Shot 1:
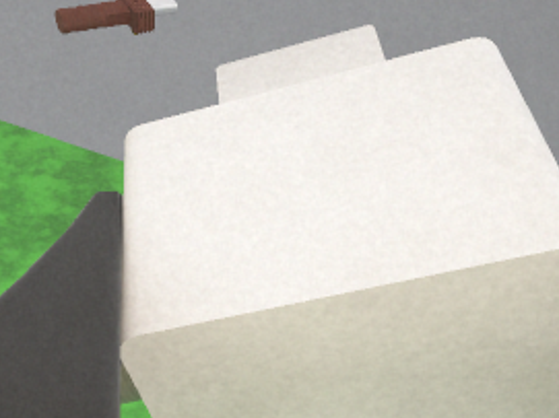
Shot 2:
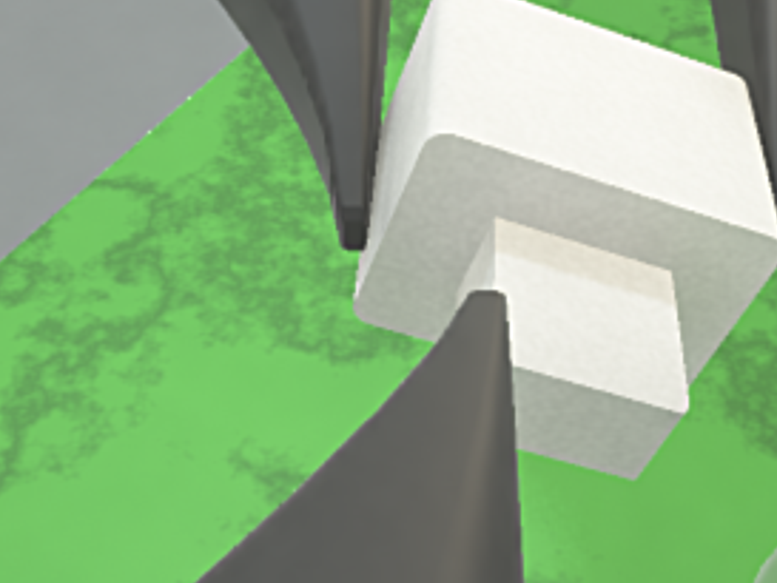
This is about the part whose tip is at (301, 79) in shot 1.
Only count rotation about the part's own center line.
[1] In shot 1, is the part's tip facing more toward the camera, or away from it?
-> away
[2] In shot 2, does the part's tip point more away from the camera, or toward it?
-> toward
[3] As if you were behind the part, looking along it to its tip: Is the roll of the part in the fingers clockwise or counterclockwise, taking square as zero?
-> counterclockwise
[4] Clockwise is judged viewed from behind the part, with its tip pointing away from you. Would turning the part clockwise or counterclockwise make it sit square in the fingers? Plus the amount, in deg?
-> clockwise, 19 deg
